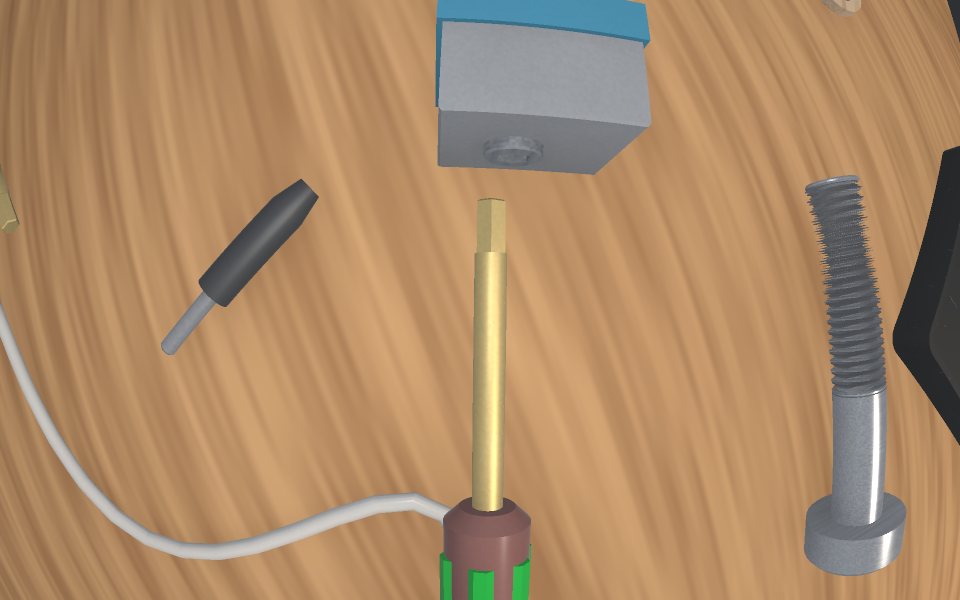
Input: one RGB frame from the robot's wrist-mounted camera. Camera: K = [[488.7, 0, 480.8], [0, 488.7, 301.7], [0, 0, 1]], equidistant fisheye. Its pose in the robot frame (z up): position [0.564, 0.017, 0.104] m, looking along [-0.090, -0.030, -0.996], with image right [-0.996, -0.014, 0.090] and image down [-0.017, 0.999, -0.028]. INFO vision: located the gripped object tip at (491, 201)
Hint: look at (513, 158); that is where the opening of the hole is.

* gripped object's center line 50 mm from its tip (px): (487, 467)
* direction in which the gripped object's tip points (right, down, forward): [0.01, -1.00, 0.03]
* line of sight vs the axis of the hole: 71 degrees
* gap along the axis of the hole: 7.3 mm
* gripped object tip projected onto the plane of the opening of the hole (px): (491, 164)
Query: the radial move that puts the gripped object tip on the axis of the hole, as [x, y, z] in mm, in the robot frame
[-3.5, 0.0, 4.2]
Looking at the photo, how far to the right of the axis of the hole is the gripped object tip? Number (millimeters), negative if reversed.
-4.0
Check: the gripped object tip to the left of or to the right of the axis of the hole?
left
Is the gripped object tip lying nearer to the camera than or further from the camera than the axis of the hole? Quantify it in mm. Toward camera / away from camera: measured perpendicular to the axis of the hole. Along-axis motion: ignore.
further, 3.7 mm
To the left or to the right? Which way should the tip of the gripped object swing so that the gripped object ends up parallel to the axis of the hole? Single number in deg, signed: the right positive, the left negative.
0
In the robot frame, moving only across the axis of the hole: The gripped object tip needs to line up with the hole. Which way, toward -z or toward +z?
+z
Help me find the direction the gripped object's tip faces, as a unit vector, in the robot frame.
[0.00, -1.00, 0.00]
